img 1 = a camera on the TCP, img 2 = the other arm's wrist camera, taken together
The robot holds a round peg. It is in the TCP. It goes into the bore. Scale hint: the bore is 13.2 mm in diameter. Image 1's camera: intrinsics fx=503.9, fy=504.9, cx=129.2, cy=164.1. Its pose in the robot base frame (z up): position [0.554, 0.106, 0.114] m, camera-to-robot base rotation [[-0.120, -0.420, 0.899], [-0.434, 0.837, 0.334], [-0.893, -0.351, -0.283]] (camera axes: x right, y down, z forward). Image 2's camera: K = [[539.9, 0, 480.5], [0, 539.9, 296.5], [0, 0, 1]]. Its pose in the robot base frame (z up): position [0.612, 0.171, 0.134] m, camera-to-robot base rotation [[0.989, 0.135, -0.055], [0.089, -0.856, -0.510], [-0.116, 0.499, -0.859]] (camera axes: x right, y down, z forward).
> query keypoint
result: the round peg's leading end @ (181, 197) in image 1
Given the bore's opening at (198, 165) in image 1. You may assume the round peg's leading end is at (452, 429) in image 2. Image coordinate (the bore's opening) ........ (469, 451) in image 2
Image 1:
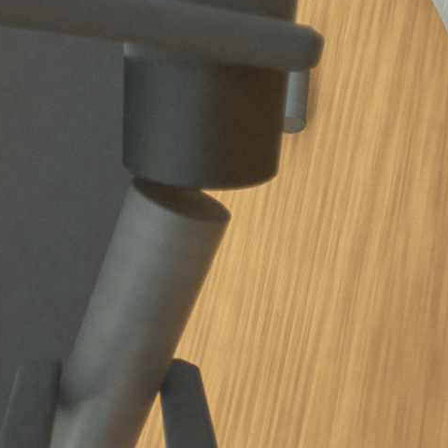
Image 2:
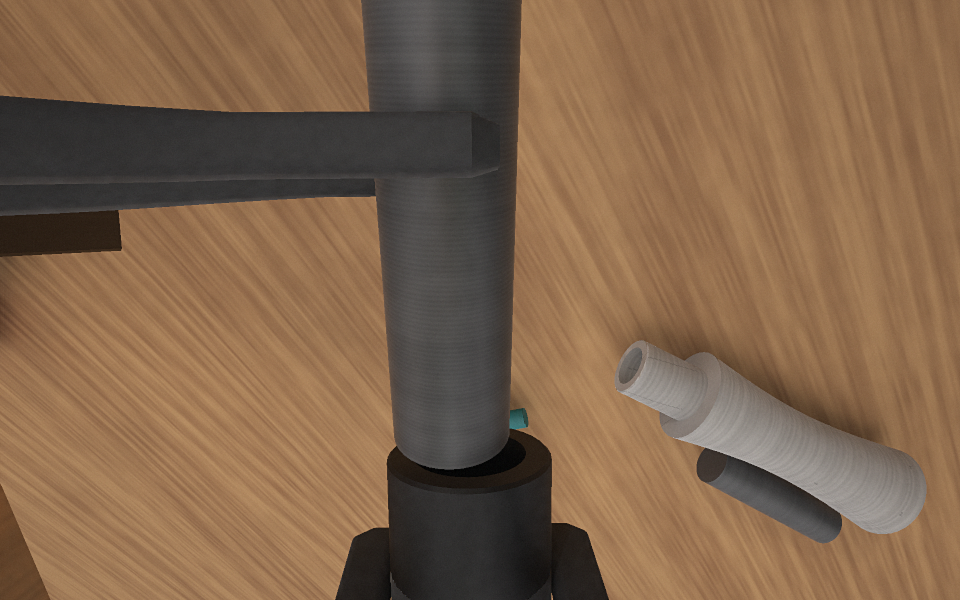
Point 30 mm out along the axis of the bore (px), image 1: (184, 368)
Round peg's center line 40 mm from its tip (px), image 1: (87, 444)
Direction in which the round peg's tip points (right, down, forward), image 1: [0.31, -0.91, -0.27]
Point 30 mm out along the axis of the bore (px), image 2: (465, 192)
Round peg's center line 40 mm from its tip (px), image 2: (443, 34)
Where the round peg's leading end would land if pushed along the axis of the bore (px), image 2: (452, 460)
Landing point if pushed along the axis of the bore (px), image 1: (183, 170)
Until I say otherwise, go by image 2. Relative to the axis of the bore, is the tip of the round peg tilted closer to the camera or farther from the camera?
Farther
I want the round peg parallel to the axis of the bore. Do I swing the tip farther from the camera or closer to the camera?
Closer
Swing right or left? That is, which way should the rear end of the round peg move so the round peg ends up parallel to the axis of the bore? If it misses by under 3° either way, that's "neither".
neither
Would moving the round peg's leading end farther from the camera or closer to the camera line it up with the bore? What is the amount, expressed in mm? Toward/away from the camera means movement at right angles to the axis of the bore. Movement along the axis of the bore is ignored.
Farther, 2.1 mm
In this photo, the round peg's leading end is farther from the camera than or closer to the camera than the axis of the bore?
Closer
